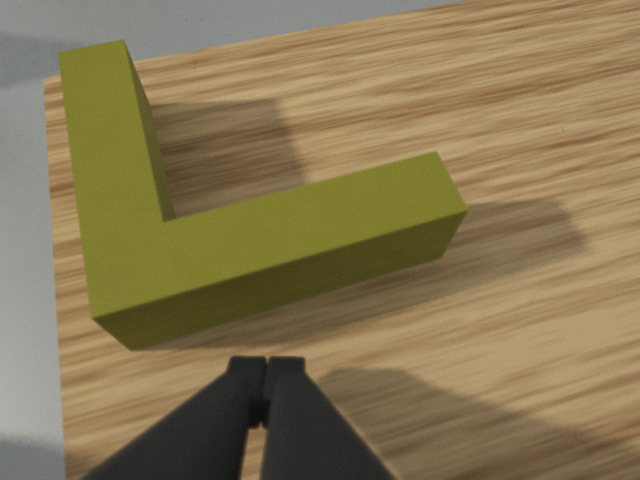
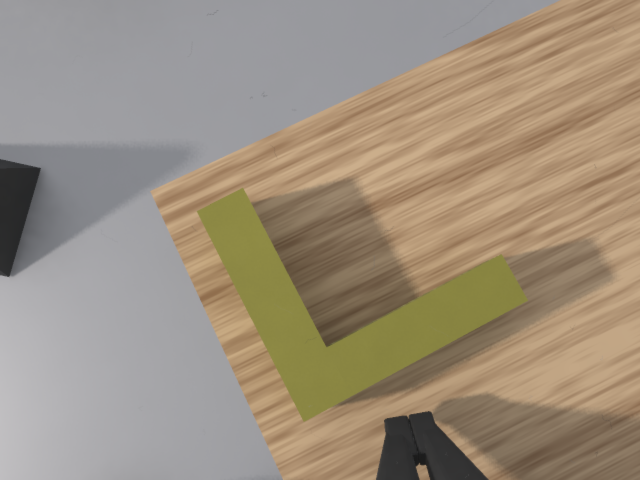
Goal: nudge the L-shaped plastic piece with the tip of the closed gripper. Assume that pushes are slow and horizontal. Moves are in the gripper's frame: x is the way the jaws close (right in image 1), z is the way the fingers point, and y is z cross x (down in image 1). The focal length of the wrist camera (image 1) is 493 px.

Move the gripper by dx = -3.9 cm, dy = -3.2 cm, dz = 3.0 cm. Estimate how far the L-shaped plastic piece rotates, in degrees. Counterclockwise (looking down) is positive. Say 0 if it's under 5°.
-25
